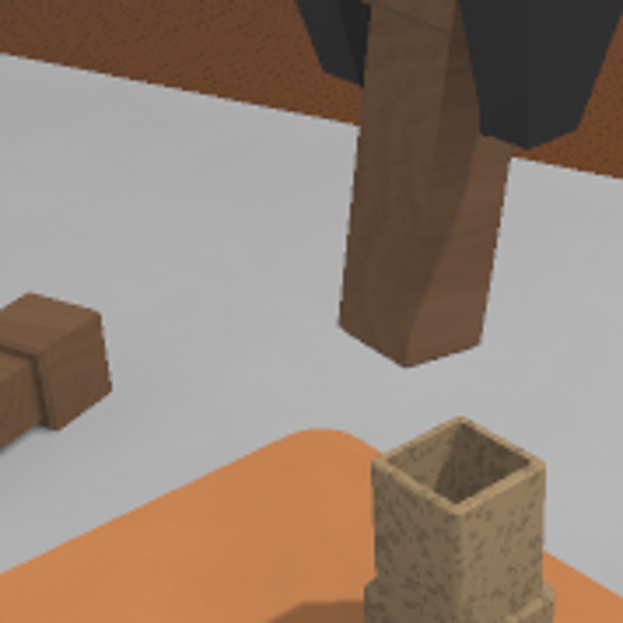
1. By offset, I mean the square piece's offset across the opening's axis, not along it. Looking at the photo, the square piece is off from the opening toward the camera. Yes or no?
Yes
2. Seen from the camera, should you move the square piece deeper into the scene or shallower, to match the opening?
Deeper
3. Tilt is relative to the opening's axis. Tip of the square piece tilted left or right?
Left
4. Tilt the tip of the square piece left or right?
Right
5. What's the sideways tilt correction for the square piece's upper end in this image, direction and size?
Left, 8.1°
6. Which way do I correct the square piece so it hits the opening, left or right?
right
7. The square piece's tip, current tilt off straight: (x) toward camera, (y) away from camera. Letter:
x
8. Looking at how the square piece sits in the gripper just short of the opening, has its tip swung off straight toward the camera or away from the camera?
Its tip has swung 3.6° toward the camera.
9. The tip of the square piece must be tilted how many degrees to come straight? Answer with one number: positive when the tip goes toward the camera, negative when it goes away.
-3.6°
